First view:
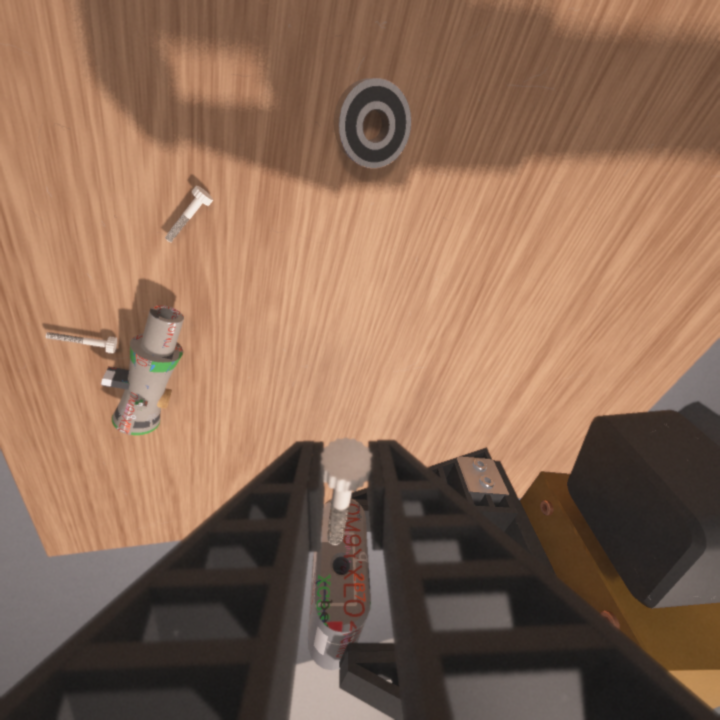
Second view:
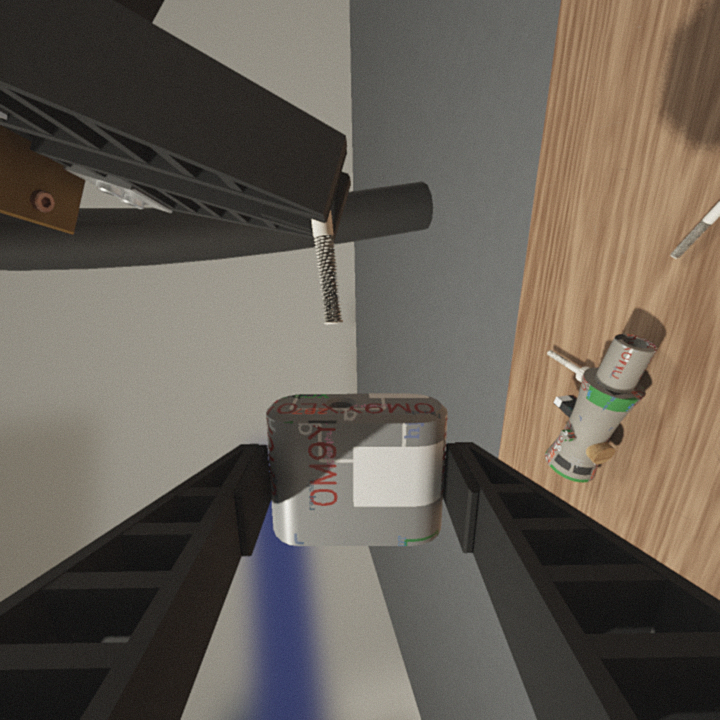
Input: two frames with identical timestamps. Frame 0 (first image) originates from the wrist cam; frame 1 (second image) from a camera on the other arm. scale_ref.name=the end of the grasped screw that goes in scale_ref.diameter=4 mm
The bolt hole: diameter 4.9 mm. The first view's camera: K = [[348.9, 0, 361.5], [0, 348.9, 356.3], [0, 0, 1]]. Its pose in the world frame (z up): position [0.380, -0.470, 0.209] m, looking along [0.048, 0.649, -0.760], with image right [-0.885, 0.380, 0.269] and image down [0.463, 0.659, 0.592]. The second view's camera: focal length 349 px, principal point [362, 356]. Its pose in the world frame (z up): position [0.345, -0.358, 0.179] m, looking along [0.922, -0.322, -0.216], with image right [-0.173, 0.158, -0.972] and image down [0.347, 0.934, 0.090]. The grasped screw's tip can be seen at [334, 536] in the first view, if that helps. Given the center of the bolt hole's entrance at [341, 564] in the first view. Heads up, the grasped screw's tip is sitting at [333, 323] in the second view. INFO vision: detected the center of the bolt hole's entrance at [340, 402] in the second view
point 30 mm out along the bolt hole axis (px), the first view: [357, 497]
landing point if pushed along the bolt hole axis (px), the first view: [328, 569]
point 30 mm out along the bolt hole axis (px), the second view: [338, 250]
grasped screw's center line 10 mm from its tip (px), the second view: [328, 273]

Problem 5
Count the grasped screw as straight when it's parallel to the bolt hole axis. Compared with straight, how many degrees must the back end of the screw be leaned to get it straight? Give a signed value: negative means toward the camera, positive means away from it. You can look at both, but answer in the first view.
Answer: +6.1°

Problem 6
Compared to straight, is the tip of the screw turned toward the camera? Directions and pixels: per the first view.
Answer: No
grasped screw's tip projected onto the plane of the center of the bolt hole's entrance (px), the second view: [335, 396]
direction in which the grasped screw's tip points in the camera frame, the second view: [0.10, 0.98, 0.18]

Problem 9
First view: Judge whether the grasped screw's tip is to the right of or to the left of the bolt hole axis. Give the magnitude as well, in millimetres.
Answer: 3.2 mm left

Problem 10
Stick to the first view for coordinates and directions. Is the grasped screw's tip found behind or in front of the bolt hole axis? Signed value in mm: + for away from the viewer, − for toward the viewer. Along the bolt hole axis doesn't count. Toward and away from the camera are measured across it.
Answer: -2.1

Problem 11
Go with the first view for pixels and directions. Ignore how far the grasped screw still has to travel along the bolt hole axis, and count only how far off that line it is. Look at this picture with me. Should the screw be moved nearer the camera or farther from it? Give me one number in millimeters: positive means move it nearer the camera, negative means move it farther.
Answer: -2.1 mm
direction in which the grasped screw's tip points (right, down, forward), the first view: [-0.12, 0.77, 0.63]
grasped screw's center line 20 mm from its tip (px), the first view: [341, 494]
